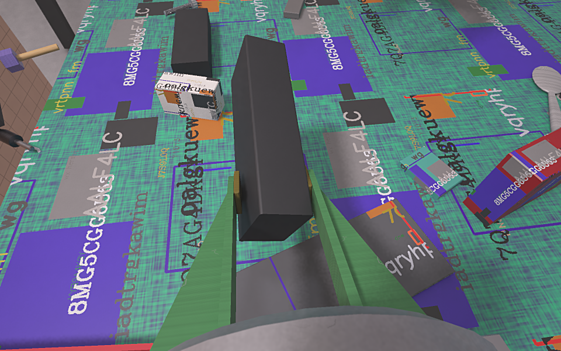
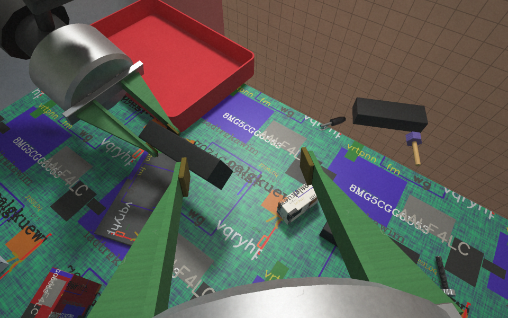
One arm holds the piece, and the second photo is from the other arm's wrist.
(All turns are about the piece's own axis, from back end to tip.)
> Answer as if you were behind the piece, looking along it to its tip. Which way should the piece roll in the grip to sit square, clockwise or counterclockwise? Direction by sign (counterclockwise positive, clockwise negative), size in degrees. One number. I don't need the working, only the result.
19

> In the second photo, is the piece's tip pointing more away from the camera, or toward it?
Toward

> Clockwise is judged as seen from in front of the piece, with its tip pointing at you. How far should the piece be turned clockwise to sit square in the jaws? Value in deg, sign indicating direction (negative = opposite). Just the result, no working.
19
